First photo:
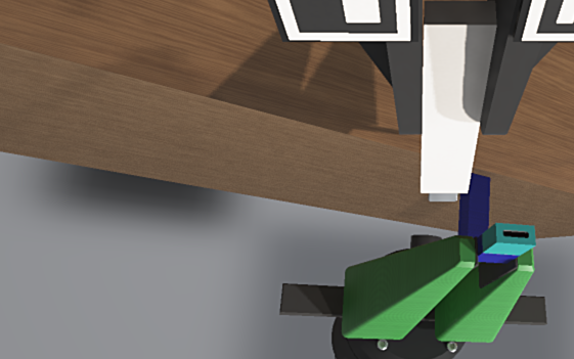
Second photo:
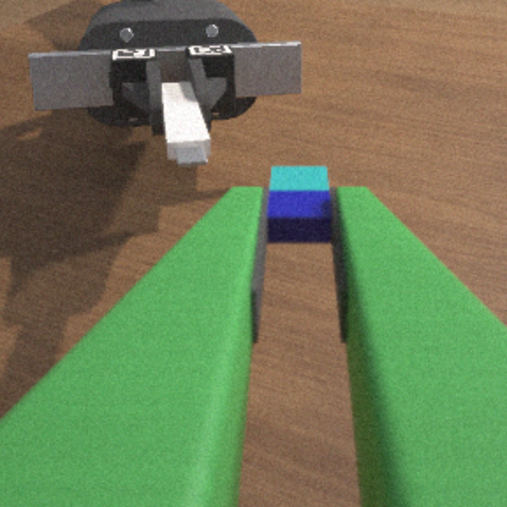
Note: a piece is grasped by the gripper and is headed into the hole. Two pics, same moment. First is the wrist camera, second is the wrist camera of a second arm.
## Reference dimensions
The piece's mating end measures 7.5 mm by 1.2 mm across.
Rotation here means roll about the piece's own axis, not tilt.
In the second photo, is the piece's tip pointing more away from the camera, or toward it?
toward
